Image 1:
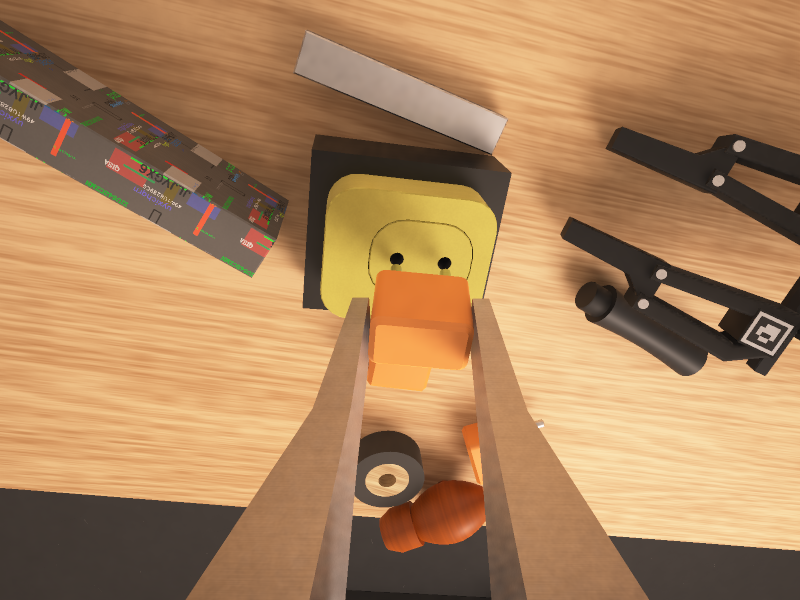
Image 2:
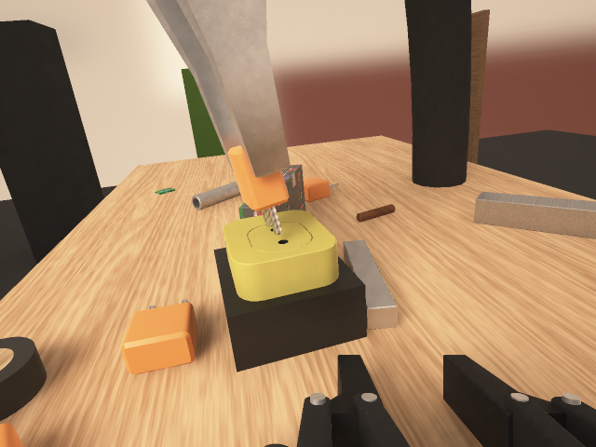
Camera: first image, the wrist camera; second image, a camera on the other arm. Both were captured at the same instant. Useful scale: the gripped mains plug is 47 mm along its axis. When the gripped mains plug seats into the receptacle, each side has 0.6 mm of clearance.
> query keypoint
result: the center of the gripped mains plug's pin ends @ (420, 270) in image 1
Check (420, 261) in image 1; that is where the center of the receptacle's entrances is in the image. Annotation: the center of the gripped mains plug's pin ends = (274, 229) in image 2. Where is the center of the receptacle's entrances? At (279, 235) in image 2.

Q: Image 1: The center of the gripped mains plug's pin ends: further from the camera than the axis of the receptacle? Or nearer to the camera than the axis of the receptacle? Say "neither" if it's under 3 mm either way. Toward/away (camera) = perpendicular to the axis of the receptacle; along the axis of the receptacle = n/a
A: neither
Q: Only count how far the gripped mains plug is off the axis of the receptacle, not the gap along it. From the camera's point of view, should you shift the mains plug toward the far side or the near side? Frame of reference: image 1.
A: The near side
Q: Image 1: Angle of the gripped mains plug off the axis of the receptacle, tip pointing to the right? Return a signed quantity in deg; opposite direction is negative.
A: 9
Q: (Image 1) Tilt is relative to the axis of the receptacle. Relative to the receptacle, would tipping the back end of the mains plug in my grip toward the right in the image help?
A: Yes
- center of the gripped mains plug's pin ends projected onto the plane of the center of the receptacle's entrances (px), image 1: (419, 266)
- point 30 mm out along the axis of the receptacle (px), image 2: (272, 182)
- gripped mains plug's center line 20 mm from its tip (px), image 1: (420, 300)
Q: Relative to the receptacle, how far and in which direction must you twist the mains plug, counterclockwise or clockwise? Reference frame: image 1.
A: Twist it 3° clockwise.
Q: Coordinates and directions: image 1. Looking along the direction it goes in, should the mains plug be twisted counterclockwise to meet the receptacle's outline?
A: No.
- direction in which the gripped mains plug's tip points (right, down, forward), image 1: [0.02, -0.58, 0.82]
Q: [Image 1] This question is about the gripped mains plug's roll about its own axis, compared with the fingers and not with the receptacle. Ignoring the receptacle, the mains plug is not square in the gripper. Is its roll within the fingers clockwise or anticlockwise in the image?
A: Clockwise
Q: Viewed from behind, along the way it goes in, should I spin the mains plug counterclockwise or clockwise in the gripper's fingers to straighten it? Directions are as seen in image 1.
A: counterclockwise
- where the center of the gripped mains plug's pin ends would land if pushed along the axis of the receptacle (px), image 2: (275, 236)
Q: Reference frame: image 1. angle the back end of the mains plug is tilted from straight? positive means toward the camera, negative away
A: -6°
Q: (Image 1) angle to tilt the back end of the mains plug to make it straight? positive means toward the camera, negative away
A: +6°
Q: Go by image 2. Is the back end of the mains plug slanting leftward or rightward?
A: It slants leftward.
